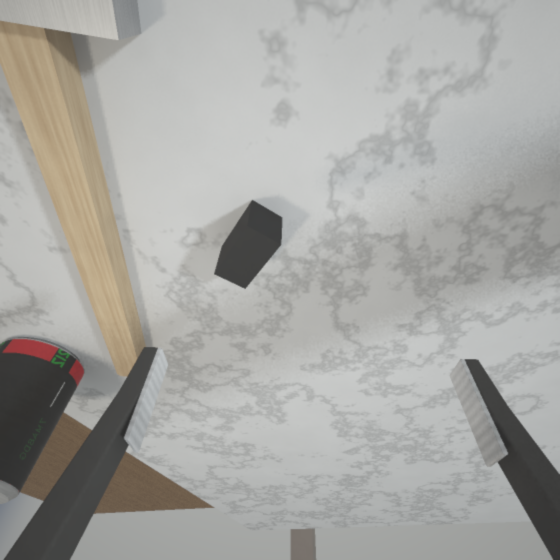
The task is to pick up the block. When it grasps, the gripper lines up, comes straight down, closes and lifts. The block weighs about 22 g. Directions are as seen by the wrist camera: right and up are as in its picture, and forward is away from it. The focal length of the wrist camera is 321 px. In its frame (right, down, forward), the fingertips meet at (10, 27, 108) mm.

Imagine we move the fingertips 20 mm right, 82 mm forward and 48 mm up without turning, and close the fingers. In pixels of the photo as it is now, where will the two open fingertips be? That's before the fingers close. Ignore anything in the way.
(248, 243) and (412, 248)

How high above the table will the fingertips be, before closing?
16 mm

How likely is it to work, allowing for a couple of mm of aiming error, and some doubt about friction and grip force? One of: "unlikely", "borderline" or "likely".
unlikely
